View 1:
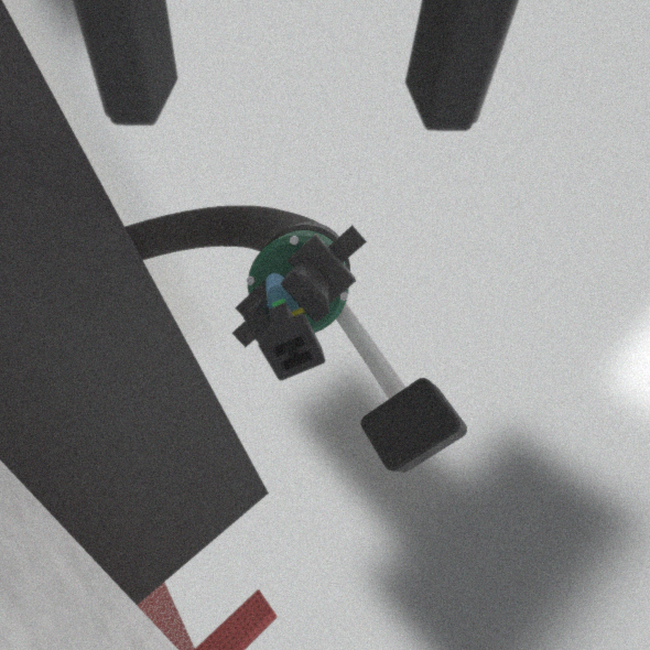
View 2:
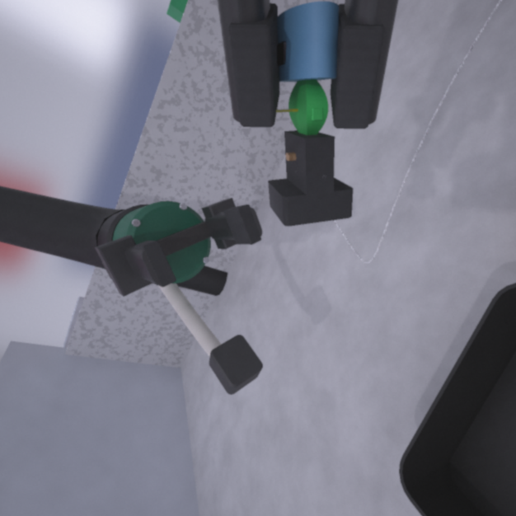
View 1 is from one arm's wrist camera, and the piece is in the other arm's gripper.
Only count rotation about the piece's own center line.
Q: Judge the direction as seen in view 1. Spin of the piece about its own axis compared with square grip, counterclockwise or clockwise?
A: clockwise
